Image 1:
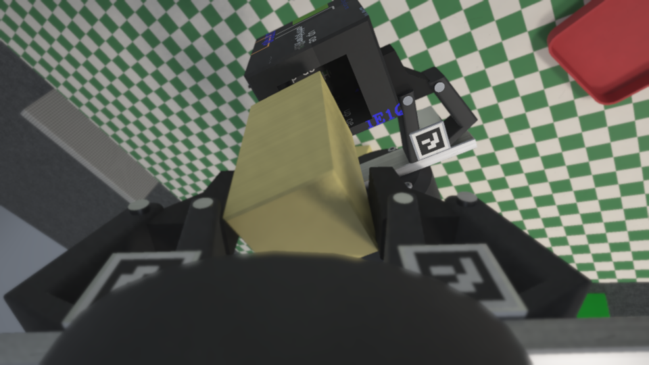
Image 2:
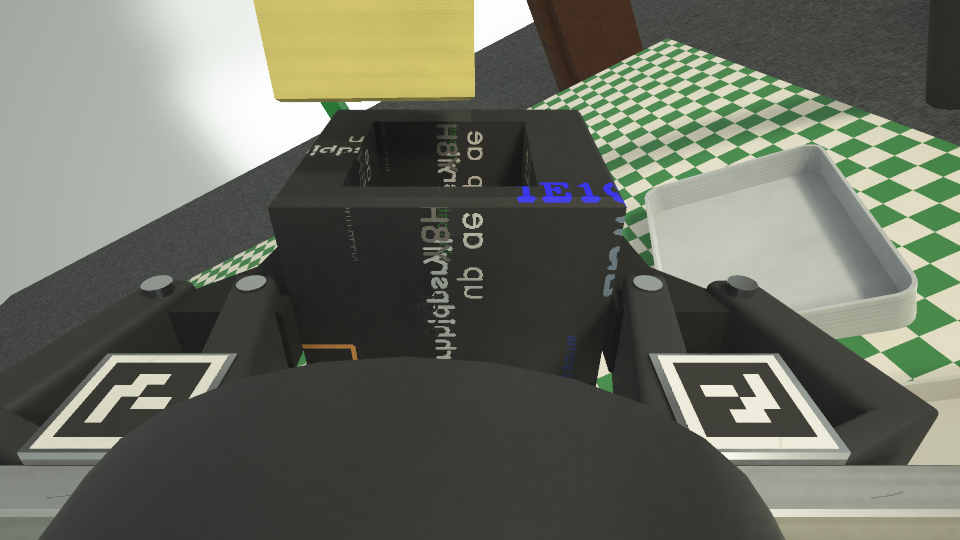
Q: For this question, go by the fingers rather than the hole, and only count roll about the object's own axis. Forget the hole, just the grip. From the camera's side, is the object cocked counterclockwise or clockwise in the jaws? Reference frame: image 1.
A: counterclockwise

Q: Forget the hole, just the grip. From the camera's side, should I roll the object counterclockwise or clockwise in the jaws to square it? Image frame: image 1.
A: clockwise

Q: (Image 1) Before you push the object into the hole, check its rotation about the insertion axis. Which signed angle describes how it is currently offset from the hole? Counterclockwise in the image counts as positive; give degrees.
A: +2.2°

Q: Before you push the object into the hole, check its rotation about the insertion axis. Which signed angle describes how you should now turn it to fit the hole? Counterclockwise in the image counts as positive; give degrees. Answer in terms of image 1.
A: -2.2°

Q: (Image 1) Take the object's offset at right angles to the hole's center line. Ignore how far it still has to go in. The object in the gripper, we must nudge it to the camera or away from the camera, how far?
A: To the camera, 0.8 mm.

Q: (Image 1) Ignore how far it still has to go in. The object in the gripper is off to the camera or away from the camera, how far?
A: Away from the camera, 0.8 mm.

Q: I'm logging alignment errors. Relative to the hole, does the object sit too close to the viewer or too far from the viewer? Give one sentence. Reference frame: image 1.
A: It sits too far from the viewer.

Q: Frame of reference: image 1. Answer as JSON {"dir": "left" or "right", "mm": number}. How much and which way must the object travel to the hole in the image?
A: {"dir": "right", "mm": 9.9}

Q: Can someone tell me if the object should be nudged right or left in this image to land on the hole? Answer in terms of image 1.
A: It should be nudged right.

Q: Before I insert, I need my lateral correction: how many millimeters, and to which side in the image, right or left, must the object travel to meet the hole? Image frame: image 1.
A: 9.9 mm, right
